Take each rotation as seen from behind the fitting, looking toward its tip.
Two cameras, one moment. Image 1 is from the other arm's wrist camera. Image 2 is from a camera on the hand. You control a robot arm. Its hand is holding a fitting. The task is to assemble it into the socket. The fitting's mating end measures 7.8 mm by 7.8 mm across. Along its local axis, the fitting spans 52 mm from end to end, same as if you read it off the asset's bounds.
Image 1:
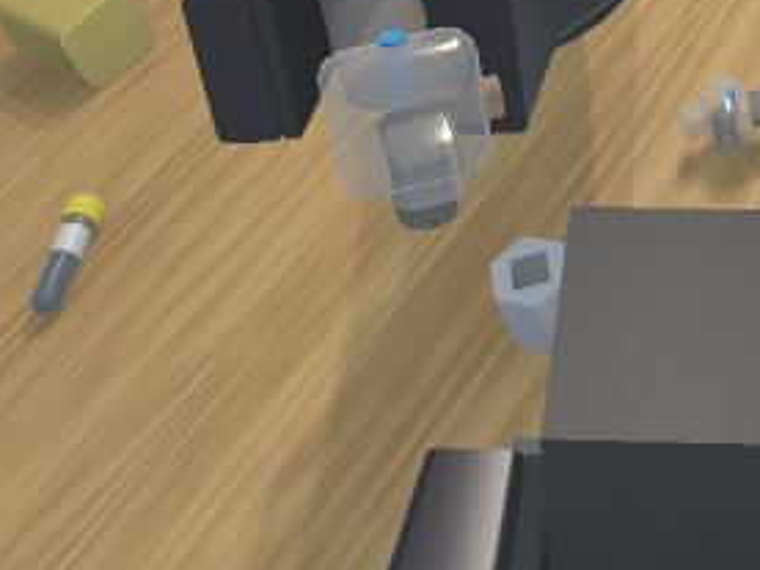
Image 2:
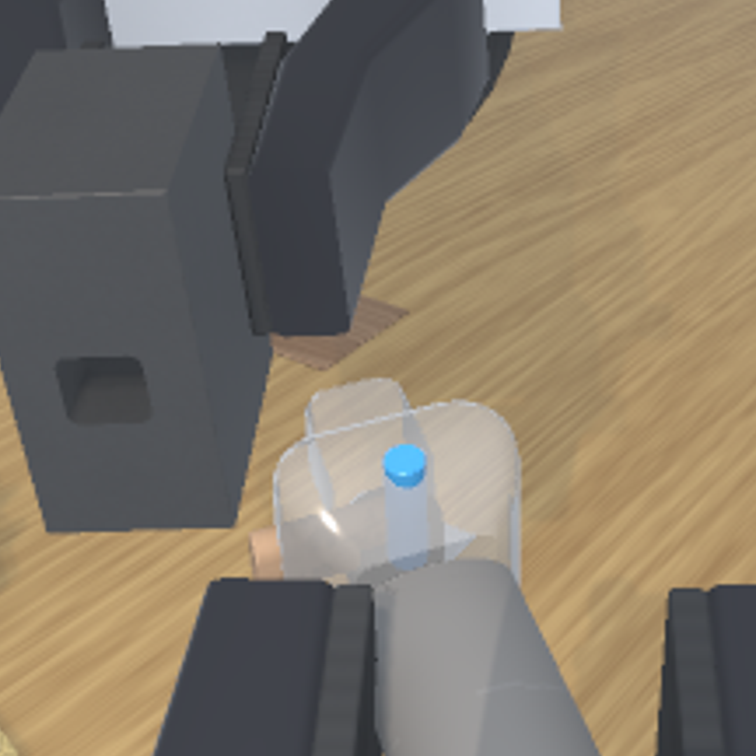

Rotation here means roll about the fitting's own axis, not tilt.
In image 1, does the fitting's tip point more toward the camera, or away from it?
Toward
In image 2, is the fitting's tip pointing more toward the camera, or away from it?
Away
